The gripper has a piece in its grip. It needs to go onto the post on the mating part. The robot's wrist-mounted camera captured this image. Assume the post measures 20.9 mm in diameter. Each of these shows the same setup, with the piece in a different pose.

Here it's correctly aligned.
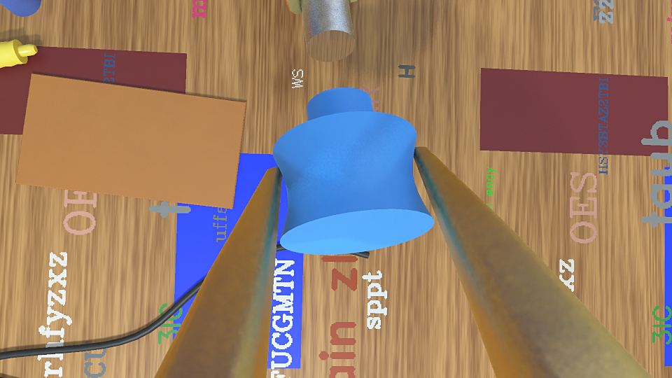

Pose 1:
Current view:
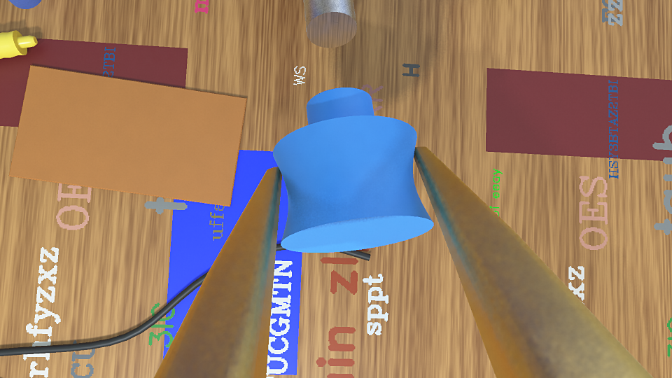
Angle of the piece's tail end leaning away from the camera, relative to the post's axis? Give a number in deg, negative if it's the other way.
5.9
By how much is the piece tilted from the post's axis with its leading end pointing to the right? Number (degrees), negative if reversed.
-0.9
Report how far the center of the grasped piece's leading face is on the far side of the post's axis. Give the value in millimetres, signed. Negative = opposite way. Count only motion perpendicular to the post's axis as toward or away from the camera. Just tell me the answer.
7.3
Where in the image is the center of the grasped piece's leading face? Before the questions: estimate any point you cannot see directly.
(339, 104)
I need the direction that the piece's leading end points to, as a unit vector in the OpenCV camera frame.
[-0.12, -0.95, 0.30]

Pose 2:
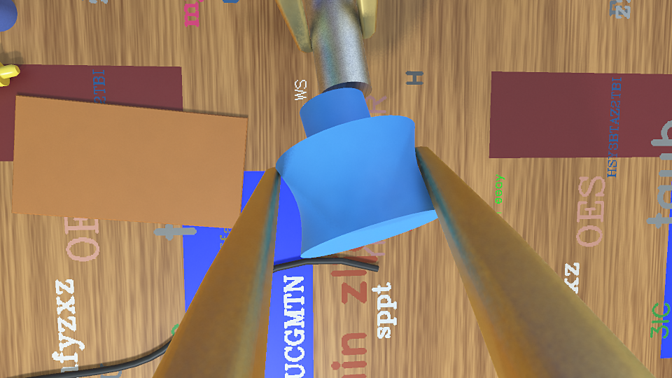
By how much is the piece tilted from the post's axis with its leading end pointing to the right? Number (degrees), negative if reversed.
-8.0
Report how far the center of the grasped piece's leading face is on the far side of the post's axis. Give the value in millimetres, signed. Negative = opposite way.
0.1
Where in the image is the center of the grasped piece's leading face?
(331, 104)
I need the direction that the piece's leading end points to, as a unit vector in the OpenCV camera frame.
[-0.29, -0.93, 0.23]

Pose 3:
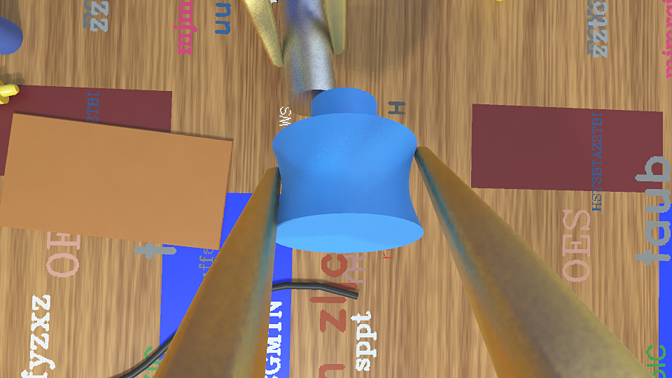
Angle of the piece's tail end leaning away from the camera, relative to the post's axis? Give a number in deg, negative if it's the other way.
0.1
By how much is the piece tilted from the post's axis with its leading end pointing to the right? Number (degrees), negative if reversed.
6.5
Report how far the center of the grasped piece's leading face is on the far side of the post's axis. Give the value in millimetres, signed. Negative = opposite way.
-3.5
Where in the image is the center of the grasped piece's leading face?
(343, 104)
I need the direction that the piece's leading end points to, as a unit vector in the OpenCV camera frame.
[-0.01, -0.94, 0.35]

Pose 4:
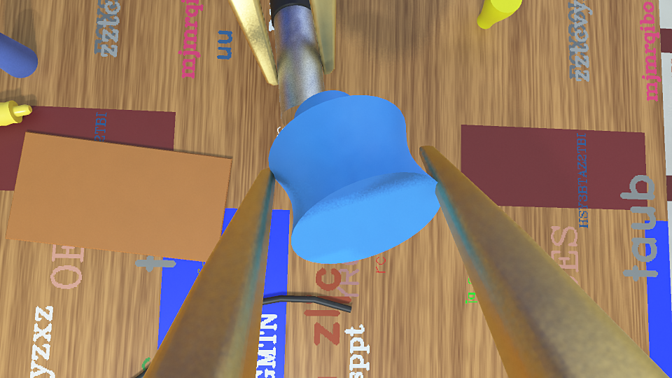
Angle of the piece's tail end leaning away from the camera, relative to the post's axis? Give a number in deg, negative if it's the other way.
-9.4
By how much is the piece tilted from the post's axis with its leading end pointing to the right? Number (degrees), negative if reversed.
-10.9
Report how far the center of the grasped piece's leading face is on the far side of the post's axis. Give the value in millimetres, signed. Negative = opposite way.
-12.9
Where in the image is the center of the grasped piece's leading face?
(324, 114)
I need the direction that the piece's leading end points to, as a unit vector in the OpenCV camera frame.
[-0.29, -0.79, 0.54]

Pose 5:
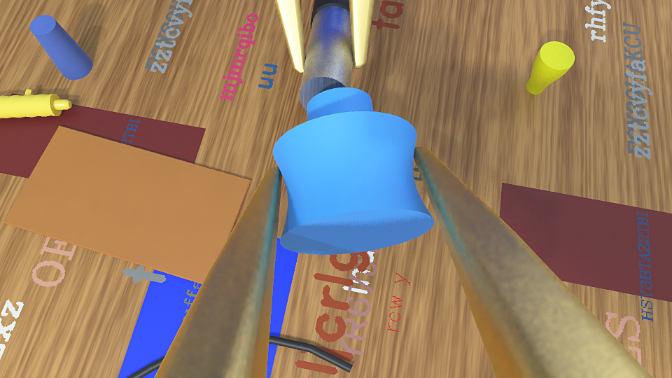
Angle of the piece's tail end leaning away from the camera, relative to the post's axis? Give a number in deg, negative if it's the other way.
19.4
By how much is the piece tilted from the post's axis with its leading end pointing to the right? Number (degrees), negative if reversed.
-12.0
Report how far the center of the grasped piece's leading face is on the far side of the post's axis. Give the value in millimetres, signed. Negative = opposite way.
-1.3
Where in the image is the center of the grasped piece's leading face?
(339, 105)
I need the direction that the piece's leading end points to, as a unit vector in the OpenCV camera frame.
[-0.12, -0.93, 0.35]

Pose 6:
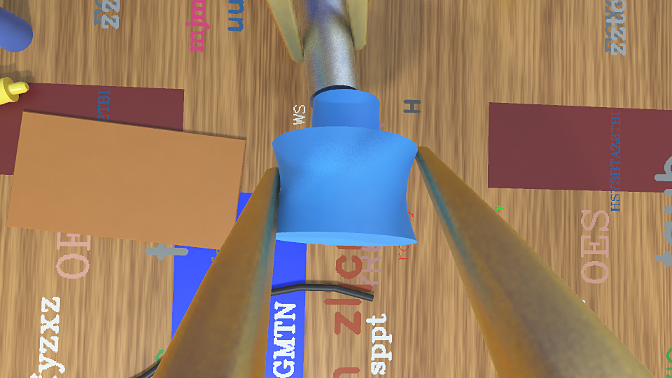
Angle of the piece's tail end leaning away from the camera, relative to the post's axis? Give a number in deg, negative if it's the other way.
9.3
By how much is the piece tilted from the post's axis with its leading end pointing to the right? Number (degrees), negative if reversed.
9.8
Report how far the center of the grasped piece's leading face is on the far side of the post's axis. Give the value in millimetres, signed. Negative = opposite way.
-2.4
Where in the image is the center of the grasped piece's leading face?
(346, 101)
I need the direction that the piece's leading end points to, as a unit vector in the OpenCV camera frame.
[0.04, -0.98, 0.19]
